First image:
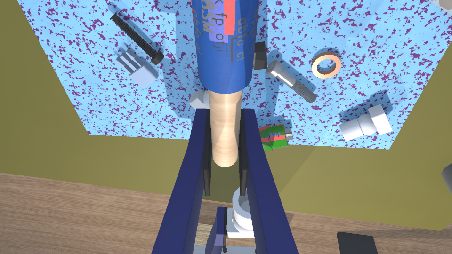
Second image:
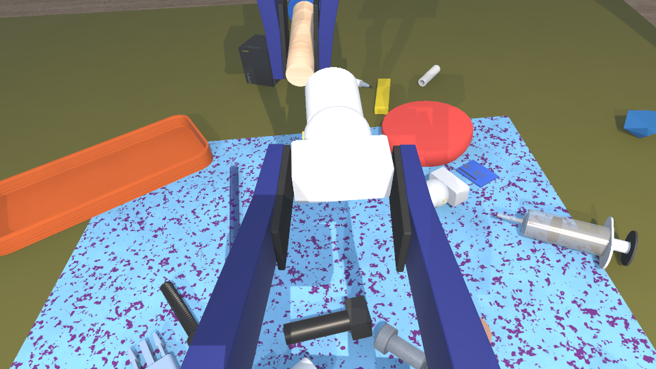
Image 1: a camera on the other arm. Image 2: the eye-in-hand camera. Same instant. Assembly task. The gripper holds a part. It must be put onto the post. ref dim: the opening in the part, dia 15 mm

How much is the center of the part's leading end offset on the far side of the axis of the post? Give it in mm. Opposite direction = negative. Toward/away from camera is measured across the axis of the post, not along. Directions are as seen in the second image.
-15.0

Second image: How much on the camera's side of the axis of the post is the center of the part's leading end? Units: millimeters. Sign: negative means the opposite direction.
15.0

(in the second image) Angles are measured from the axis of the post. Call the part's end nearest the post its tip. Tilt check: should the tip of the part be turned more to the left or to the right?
right

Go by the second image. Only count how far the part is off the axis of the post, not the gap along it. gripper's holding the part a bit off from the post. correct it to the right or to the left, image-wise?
to the left
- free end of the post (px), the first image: (225, 155)
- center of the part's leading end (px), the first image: (250, 200)
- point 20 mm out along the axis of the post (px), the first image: (225, 172)
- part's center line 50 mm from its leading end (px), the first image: (250, 225)
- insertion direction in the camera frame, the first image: [0.00, -0.60, -0.80]
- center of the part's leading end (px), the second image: (331, 89)
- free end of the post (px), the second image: (299, 75)
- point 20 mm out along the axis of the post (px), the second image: (297, 101)
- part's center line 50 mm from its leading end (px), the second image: (342, 181)
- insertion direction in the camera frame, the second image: [0.01, -0.78, 0.63]
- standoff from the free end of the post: 28.8 mm
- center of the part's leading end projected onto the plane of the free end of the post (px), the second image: (331, 50)
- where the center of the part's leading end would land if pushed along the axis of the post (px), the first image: (254, 179)

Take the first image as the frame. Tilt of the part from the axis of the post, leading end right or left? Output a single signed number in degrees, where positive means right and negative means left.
-4.3

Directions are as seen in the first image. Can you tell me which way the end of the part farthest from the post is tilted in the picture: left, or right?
Right
